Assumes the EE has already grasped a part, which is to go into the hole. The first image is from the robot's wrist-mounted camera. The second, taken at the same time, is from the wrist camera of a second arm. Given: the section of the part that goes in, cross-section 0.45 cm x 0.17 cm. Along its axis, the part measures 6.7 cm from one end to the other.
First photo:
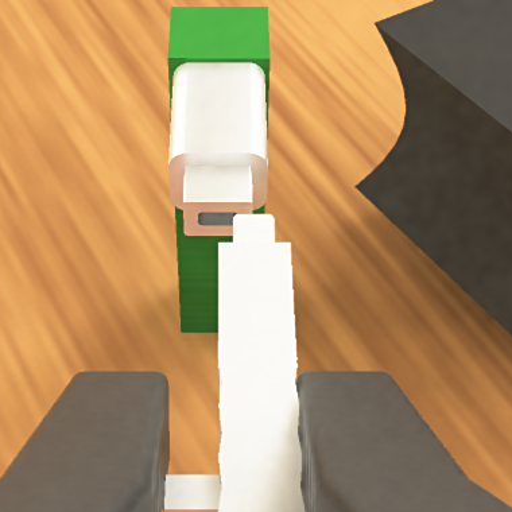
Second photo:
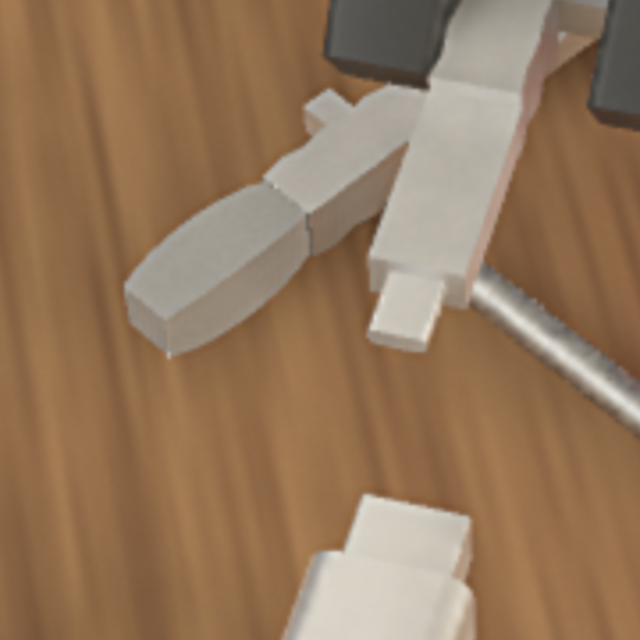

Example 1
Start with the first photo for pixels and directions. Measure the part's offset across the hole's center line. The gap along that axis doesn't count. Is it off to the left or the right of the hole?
right

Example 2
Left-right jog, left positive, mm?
4.1 mm

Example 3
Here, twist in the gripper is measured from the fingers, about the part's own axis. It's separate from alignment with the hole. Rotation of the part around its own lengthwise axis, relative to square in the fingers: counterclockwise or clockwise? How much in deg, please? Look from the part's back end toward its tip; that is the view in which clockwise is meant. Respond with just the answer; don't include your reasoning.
0°

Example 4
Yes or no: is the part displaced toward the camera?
Yes

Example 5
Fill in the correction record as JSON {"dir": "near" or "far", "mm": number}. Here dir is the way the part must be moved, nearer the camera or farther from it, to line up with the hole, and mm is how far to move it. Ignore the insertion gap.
{"dir": "far", "mm": 8.9}

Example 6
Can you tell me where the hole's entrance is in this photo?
(217, 218)

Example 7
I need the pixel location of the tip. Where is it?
(253, 219)

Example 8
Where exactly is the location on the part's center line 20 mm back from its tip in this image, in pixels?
(256, 360)

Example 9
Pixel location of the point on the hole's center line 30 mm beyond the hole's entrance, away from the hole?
(216, 417)

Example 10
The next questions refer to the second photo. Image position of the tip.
(396, 341)

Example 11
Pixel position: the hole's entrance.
(417, 527)

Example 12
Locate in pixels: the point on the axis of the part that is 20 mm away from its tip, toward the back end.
(466, 142)

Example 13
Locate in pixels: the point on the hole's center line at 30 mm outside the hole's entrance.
(518, 225)

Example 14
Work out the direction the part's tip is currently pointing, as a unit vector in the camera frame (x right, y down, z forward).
[-0.25, 0.83, -0.50]

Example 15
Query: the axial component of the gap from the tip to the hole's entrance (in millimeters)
9.7

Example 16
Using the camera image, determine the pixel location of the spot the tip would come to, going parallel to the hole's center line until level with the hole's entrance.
(360, 444)

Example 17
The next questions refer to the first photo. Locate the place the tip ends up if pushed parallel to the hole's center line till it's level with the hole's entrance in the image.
(252, 161)
